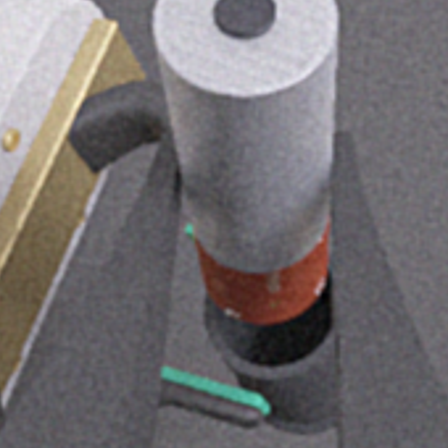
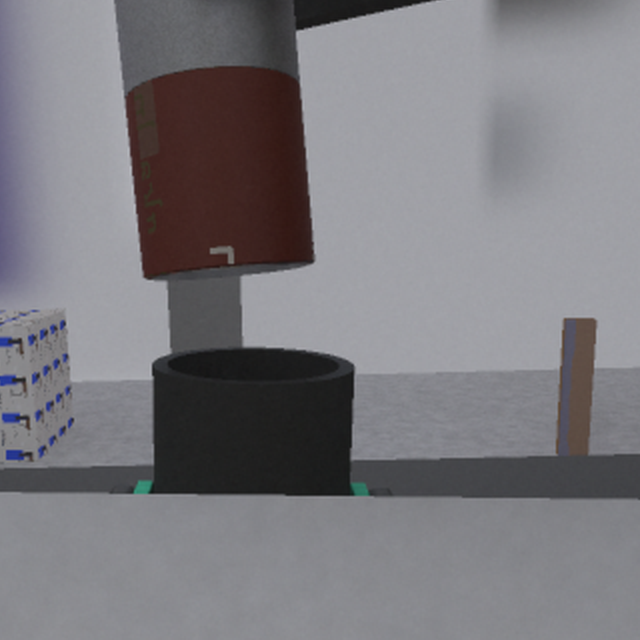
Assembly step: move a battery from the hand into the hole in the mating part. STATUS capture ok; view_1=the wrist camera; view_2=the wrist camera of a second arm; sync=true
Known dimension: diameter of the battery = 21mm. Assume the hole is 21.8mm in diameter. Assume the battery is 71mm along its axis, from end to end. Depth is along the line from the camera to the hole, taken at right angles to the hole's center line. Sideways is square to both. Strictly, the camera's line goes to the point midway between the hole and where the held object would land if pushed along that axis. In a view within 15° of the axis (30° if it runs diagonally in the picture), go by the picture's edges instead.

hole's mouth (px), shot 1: (275, 303)
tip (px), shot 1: (264, 263)
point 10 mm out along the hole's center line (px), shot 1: (265, 285)
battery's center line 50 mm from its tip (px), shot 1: (252, 106)
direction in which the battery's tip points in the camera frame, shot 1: [0.00, 0.60, 0.80]
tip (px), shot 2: (229, 273)
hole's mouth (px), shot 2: (253, 363)
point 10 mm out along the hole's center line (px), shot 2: (254, 284)
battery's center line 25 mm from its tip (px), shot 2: (209, 62)
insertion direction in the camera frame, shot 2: [-0.01, 0.98, 0.20]
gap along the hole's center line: 11.4 mm
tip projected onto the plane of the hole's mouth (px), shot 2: (228, 364)
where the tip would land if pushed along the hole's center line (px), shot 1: (275, 285)
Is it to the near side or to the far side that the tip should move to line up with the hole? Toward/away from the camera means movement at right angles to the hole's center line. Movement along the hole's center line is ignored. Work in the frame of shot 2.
far side
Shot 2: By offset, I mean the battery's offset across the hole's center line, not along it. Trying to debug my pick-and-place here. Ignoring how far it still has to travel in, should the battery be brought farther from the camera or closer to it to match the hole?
Farther
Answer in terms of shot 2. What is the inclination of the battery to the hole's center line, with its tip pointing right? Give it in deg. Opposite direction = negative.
6
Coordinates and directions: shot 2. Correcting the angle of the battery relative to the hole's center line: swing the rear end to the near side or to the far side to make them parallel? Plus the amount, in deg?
near side, 7°
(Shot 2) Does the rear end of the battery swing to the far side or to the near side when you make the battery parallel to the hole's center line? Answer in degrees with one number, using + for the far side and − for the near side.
-7
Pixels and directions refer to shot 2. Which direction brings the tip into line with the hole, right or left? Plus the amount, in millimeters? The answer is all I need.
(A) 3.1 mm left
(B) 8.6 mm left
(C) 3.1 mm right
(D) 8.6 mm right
C
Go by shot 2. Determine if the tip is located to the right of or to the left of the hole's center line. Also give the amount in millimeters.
left, 3.1 mm
